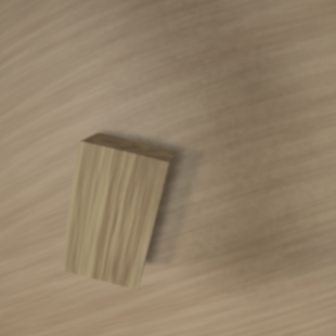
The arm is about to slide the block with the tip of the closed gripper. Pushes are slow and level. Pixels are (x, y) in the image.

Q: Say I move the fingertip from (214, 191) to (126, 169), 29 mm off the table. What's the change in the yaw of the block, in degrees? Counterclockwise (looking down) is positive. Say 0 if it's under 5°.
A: 28
